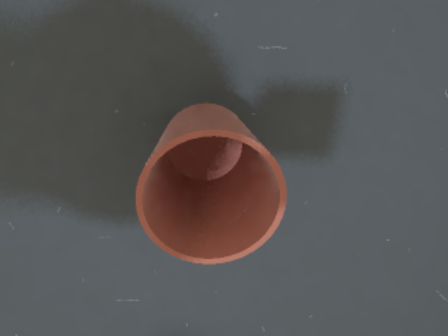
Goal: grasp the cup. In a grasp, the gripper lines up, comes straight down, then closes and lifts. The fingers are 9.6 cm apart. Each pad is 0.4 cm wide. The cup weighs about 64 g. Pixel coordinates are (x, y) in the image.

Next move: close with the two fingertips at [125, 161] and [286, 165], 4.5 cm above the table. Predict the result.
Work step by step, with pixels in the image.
Way in: clear.
The fingers overlap it by 3.9 cm from their tips.
Width at the pads: 7.6 cm
Once gripped, the pads press on it head-on.
Weight: about 64 g
Center of mass: [207, 167], 0.5 cm horizontally from the middle of where it's gripped
The pads can hold that.
Answer: It's held firmly, and lifts cleanly.
